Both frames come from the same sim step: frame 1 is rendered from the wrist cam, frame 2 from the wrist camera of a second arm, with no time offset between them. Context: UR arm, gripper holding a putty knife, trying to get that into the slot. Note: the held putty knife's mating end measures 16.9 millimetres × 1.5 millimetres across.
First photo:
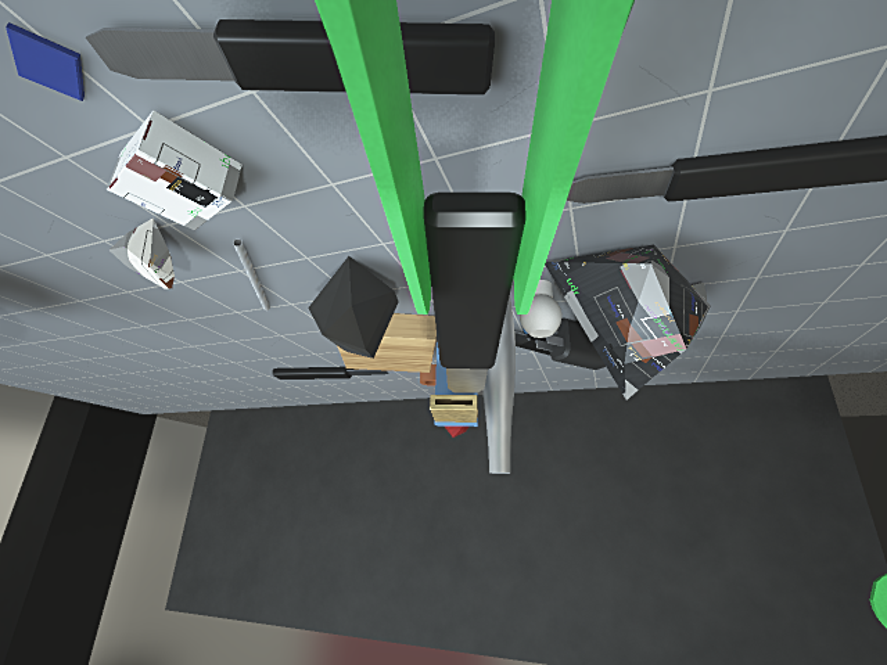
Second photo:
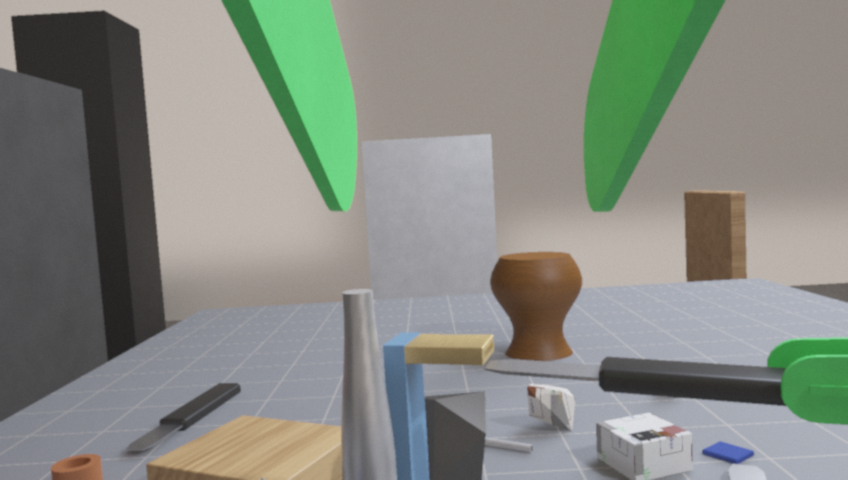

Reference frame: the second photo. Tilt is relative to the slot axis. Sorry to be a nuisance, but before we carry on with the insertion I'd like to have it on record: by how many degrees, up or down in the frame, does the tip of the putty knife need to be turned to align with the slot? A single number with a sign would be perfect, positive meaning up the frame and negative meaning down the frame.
-2.7°

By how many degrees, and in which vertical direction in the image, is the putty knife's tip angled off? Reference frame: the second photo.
2.7° up

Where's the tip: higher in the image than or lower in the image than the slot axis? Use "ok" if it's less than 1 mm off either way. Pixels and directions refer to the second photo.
Lower

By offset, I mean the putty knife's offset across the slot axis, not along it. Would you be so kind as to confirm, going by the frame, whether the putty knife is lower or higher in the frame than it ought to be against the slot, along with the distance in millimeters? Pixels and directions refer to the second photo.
Lower, 6 mm

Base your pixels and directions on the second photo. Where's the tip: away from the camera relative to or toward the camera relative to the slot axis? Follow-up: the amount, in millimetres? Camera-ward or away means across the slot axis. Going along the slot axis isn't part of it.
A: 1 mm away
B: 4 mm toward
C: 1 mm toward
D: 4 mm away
B

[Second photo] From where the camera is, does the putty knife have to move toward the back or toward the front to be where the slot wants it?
back

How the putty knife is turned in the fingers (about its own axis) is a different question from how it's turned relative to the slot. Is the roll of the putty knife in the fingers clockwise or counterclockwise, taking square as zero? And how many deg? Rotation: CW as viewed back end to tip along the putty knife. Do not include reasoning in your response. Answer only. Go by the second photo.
0.0°

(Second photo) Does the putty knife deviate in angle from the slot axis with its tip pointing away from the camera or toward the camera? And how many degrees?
Away, 0.8°

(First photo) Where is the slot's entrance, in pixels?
[453, 402]

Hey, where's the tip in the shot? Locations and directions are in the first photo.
[465, 391]

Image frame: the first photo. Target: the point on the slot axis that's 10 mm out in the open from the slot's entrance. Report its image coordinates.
[452, 397]

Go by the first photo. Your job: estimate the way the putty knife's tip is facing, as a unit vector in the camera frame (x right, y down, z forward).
[0.03, 0.42, 0.91]

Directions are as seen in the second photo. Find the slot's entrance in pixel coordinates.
[488, 349]

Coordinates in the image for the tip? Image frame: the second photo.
[487, 365]

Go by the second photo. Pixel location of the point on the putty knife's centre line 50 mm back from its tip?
[618, 374]

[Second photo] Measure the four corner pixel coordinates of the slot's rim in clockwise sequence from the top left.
[492, 341], [493, 347], [484, 358], [484, 352]

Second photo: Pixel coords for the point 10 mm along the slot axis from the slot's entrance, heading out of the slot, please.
[513, 349]

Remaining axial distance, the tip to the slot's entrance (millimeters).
0 mm

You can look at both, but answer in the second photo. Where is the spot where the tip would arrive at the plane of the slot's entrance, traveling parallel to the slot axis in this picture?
[486, 365]

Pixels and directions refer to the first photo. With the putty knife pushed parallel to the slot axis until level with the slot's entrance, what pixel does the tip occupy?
[465, 392]

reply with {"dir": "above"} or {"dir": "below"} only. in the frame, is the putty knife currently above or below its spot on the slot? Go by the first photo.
{"dir": "above"}

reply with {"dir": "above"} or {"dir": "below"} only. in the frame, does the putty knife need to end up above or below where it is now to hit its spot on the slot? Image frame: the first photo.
{"dir": "below"}
